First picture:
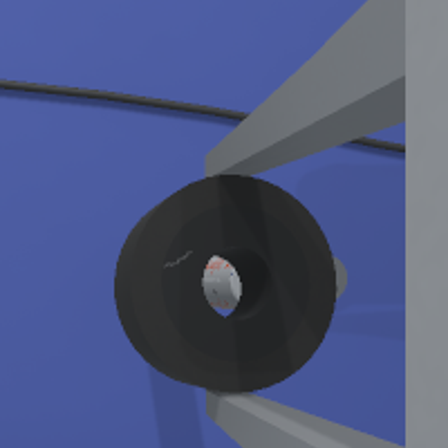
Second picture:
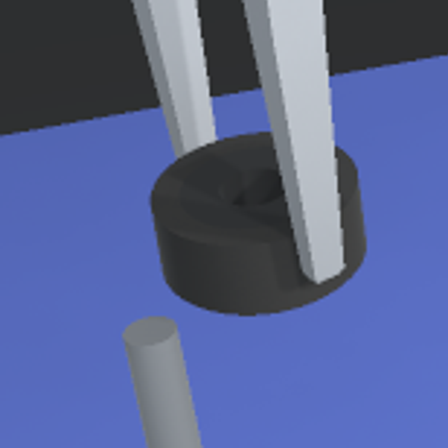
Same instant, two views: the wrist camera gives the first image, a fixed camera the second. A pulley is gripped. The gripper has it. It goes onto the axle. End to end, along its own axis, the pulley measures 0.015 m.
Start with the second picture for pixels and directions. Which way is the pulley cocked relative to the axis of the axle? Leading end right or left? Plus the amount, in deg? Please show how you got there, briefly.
Leading end at (265, 258)
10 mm back along its center line: (257, 211)
If it were straight, that would be at (256, 210)
The difference has a component of 1.5 px right
At about 5.62 px/mm, that's 1.5 / 5.62 = 0.3 mm
Its back end leans asin(0.3 / 10) = 2° that way, so its leading end points left
So: 2 deg left
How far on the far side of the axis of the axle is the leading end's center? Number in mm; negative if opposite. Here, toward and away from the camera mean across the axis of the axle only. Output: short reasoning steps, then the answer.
The second picture: leading end at (265, 258), axle at (149, 331)
The first picture: leading end at (210, 288), axle at (326, 278)
Let g be the gap along the axis, d the offset away from the second picture's camera, and s the offset to the right in the second picture
s ≈ 22.5 mm
In the second picture it looks 8.4 mm out along the axis: 0.86 g + 0.52 d - 0.01 s = 8.4
In the first picture it looks 1.4 mm across the axis (down is positive): 0.9 d - 0.43 s = 1.4
Solving: g = 2.6 mm, d = 12.3 mm
So: 12.3
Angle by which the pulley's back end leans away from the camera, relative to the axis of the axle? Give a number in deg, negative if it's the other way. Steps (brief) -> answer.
Leading end at (265, 258)
10 mm back along its center line: (257, 211)
If it were straight, that would be at (256, 210)
The difference has a component of 1.6 px toward the camera
At about 2.74 px/mm, that's 1.6 / 2.74 = 0.6 mm
Its back end leans asin(0.6 / 10) = 3° that way, so its leading end points away from the camera
So: -3
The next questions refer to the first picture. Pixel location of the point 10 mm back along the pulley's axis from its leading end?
(227, 284)
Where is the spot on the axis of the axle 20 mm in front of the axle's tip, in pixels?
(378, 277)
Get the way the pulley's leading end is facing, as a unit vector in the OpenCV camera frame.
[-0.28, 0.06, 0.96]
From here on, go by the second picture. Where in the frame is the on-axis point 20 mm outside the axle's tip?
(128, 233)
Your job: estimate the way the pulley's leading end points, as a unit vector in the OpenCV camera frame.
[0.09, 0.83, 0.55]
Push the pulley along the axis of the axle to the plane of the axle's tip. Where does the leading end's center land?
(267, 271)
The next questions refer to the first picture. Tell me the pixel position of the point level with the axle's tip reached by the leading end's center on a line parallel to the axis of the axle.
(205, 288)
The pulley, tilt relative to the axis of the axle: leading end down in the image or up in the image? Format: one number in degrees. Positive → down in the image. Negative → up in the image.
4
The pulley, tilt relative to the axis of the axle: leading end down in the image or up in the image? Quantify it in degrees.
4 deg down
